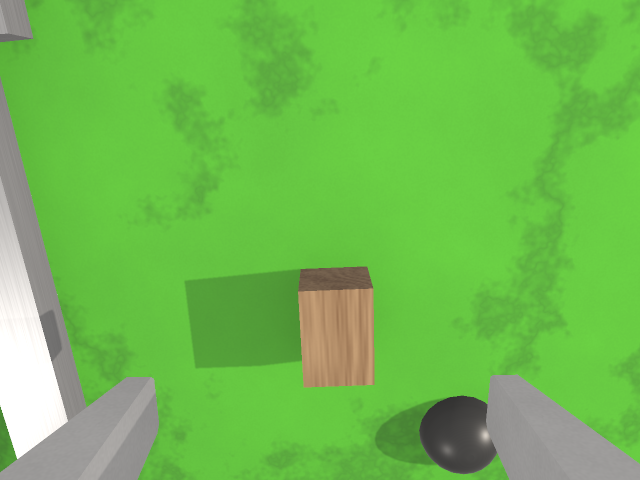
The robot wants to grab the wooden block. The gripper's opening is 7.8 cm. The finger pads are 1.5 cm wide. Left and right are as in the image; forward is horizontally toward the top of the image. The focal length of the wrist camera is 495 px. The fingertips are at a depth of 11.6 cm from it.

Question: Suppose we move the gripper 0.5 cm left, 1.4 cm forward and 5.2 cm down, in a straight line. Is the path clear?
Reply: Yes
